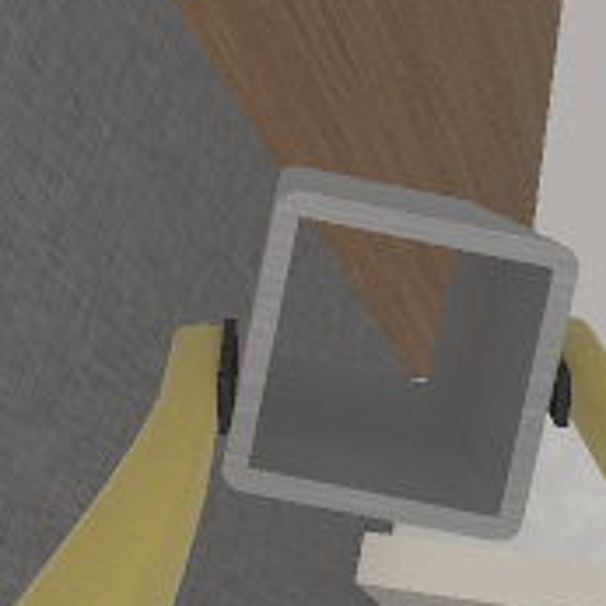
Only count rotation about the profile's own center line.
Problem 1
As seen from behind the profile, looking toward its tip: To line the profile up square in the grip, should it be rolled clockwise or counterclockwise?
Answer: counterclockwise
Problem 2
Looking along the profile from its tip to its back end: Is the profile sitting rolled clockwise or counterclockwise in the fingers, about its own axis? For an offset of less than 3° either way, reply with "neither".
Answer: counterclockwise
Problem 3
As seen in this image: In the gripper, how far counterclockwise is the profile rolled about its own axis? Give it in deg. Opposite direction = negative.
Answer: -13
